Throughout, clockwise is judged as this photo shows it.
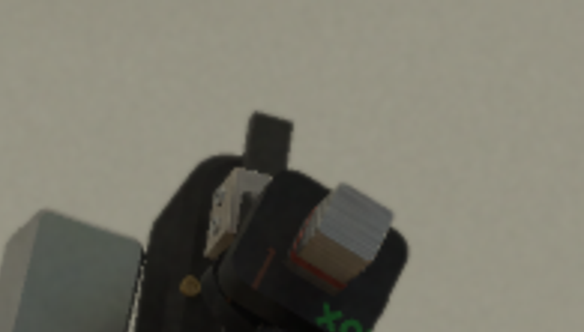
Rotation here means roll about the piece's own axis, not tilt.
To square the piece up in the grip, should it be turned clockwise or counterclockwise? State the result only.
counterclockwise
